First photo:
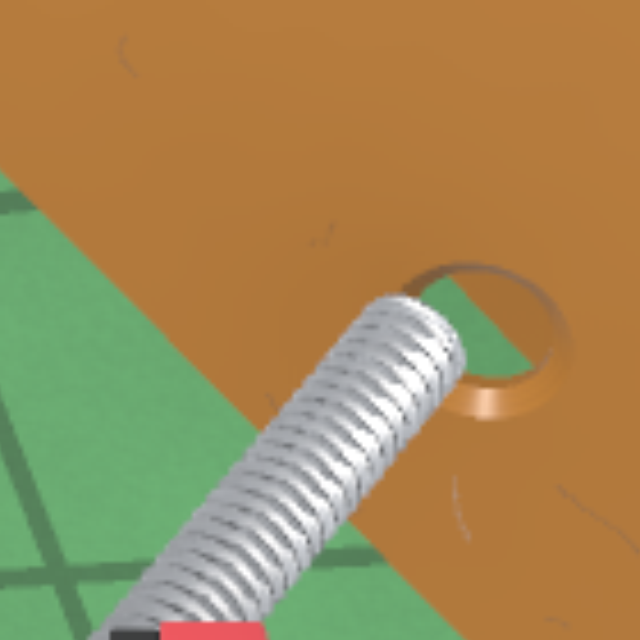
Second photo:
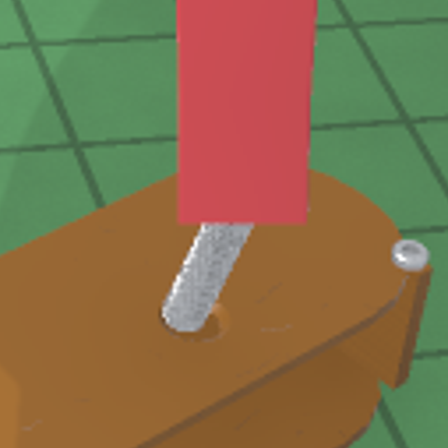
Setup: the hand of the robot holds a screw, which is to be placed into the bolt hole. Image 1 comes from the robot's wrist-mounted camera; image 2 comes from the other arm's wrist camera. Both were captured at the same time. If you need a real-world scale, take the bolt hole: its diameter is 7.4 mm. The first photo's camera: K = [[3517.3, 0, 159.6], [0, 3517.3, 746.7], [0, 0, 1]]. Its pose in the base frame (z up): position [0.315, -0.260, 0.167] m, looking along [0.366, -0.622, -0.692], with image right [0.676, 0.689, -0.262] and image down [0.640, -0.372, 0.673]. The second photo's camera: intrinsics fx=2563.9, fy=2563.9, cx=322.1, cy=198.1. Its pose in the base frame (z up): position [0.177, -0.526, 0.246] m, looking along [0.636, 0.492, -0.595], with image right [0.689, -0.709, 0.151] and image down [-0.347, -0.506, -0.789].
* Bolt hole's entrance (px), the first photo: (478, 342)
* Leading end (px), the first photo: (417, 338)
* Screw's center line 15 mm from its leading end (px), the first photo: (257, 532)
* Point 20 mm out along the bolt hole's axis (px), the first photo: (393, 595)
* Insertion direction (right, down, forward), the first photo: [0.26, -0.67, 0.69]
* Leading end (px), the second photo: (183, 314)
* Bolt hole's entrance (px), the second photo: (194, 318)
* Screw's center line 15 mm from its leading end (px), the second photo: (212, 255)
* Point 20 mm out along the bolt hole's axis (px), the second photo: (213, 201)
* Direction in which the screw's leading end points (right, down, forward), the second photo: [-0.29, 0.54, 0.79]
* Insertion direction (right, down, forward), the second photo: [-0.15, 0.79, 0.60]
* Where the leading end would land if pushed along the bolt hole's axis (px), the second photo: (181, 329)
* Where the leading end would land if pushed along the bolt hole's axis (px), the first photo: (429, 305)

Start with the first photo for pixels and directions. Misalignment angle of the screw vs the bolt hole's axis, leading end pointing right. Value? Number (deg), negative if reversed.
+16

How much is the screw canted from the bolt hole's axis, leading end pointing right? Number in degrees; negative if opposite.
+16

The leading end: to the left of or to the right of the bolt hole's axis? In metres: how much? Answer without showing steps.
Left, 0.0030 m

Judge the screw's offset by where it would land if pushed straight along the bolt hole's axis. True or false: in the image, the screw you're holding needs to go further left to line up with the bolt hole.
False

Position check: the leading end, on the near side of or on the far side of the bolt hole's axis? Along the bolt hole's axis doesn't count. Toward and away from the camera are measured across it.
Near side

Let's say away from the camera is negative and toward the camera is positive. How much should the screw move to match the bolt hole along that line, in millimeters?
-1.2 mm

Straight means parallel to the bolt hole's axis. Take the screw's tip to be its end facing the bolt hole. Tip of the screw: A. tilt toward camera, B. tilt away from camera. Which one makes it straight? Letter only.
B

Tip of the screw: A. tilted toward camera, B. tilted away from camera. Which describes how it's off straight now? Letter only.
A

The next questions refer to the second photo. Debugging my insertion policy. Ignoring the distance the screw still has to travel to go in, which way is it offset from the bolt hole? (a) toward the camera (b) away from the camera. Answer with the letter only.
a

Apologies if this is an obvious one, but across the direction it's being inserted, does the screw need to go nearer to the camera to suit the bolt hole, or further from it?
further

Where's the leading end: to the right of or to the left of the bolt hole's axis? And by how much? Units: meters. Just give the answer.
Left, 0.0015 m
